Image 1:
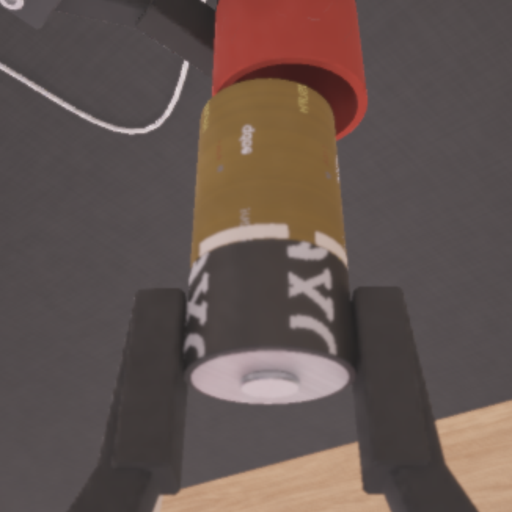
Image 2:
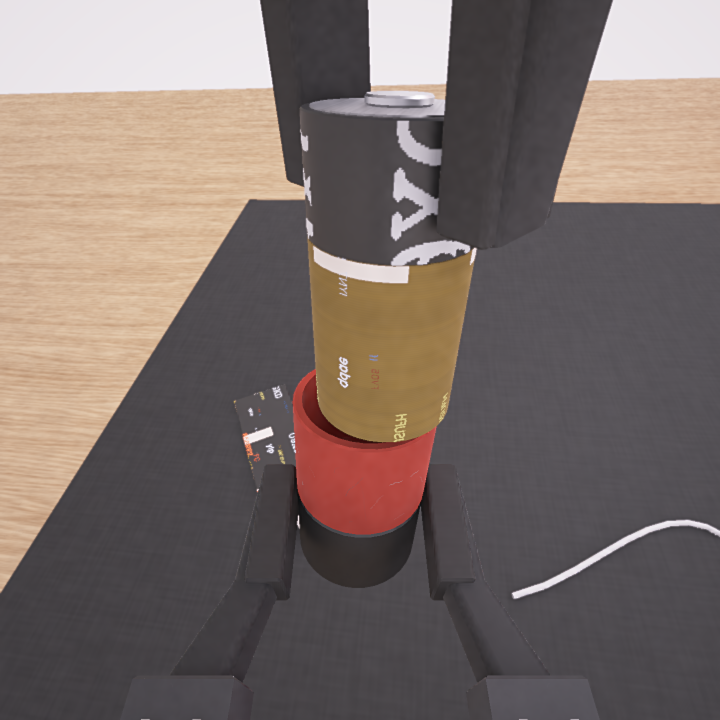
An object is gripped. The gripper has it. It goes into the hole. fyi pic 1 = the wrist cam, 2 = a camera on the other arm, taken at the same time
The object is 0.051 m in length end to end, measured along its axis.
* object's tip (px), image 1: [267, 123]
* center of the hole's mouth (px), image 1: [289, 109]
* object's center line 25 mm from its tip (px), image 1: [268, 234]
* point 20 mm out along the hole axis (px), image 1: [292, 196]
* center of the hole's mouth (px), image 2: [366, 397]
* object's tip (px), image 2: [382, 395]
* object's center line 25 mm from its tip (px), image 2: [389, 280]
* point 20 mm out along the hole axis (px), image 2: [372, 312]
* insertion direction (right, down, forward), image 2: [-0.05, 0.83, 0.56]
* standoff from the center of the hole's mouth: 3.2 mm
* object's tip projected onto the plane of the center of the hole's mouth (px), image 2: [381, 407]
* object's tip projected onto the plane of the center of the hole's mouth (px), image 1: [266, 110]
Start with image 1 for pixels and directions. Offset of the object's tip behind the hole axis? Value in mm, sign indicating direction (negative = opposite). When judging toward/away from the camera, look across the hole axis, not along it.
0.1
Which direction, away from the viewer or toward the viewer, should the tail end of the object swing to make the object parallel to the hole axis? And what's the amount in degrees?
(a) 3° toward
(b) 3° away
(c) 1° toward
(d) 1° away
b
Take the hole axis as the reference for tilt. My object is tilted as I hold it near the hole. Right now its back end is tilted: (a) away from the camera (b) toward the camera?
b
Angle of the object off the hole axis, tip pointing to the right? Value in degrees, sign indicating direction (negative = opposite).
0
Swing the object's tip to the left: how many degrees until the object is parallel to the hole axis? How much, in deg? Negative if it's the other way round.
0
